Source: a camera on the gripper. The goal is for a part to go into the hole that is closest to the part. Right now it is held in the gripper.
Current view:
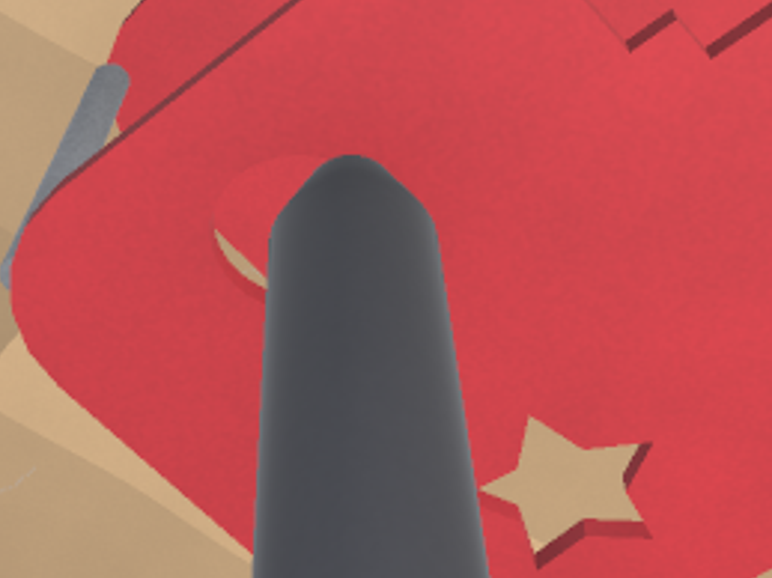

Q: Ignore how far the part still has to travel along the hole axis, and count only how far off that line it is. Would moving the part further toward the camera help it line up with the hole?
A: No
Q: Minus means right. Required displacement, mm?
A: 4 mm
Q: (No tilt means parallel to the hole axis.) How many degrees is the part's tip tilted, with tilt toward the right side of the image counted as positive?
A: -4°
